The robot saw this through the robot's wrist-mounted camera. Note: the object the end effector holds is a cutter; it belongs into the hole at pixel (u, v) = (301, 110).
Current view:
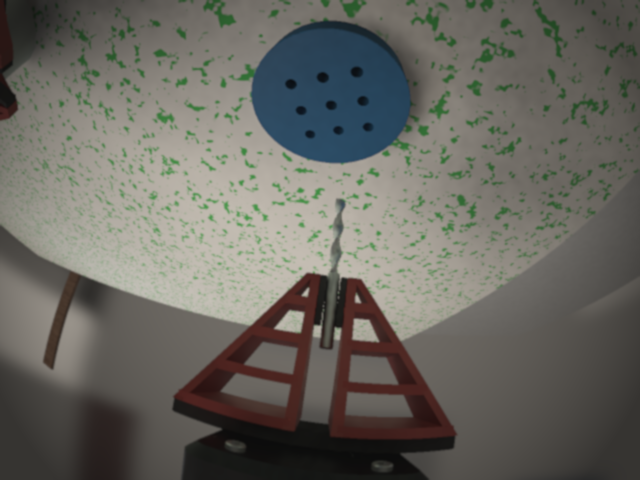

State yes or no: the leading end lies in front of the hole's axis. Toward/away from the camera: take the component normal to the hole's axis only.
no
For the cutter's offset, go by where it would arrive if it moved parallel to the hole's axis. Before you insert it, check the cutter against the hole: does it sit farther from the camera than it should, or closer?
Farther
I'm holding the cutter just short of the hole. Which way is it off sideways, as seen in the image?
Right.
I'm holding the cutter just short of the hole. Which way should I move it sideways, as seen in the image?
Left.
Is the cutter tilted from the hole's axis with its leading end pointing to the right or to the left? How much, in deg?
left, 1°
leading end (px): (340, 200)
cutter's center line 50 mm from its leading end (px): (329, 320)
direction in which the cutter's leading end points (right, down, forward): [0.11, -0.86, 0.49]
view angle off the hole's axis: 33°
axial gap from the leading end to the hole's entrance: 29 mm
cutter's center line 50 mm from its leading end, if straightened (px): (325, 319)
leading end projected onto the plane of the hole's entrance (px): (345, 155)
